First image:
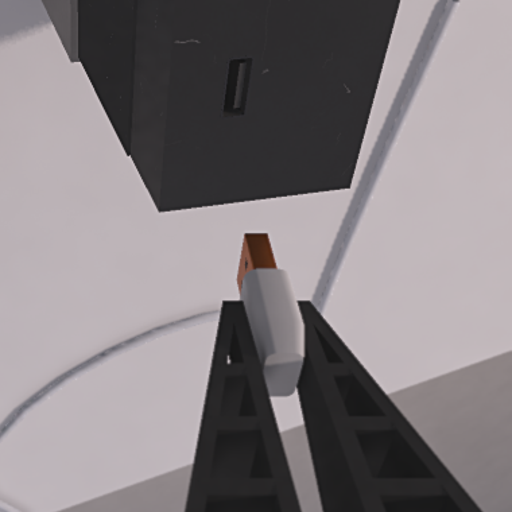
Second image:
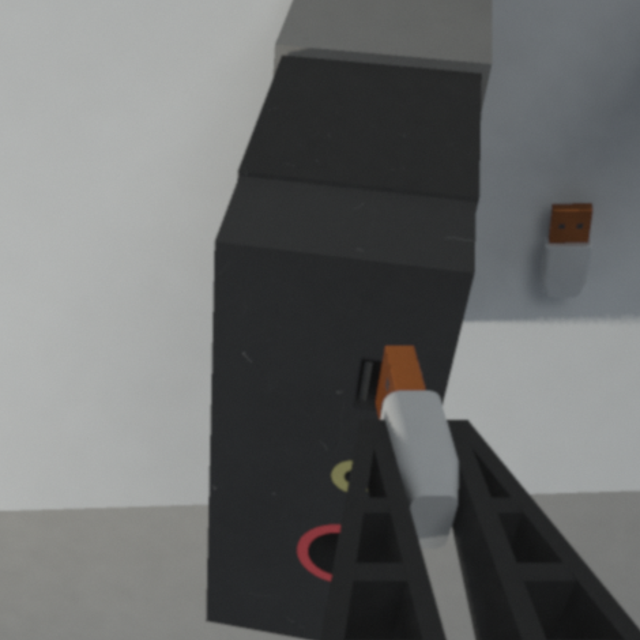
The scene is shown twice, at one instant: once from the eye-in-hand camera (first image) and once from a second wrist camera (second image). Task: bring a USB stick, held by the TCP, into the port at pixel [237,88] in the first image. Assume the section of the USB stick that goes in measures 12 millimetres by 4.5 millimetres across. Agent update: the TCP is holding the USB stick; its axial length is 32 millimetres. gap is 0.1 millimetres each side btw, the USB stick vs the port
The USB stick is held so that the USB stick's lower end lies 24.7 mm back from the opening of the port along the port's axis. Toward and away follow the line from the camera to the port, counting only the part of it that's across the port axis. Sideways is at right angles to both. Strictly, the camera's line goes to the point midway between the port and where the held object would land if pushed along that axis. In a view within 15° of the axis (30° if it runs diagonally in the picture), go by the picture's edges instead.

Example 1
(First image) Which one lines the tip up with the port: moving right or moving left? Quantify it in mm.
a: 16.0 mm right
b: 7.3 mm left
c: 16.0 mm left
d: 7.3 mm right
a
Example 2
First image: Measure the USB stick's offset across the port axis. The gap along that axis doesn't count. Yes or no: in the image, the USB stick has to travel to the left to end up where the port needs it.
No
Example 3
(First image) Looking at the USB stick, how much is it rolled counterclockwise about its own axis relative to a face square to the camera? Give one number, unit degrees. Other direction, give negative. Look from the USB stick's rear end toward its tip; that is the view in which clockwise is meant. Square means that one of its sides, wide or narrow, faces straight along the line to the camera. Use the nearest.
-19
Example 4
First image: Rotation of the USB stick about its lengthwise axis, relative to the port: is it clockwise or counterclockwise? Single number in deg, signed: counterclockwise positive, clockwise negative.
0
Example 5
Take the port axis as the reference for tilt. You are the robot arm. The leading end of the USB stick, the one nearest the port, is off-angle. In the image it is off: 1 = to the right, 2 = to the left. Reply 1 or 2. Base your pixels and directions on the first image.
1
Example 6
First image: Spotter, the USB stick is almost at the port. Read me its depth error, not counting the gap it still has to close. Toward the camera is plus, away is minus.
-17.1 mm
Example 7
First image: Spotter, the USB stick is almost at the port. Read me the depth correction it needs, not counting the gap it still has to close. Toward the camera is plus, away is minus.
+17.1 mm
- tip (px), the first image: (251, 256)
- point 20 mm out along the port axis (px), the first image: (276, 137)
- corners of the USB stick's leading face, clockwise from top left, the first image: (244, 231), (267, 231), (258, 279), (236, 279)
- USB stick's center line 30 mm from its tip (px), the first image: (278, 367)
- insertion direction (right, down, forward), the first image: [-0.22, -0.66, 0.72]
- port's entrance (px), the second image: (369, 384)
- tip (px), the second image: (394, 374)
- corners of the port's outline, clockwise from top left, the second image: (361, 358), (386, 361), (377, 410), (354, 406)
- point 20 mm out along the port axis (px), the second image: (360, 455)
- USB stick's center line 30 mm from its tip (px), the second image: (427, 513)
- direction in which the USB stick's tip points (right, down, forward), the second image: [0.00, -0.68, 0.73]
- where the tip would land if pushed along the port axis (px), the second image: (403, 287)
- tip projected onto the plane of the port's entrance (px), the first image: (210, 188)
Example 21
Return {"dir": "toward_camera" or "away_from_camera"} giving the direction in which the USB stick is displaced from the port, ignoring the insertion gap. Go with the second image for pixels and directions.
{"dir": "toward_camera"}
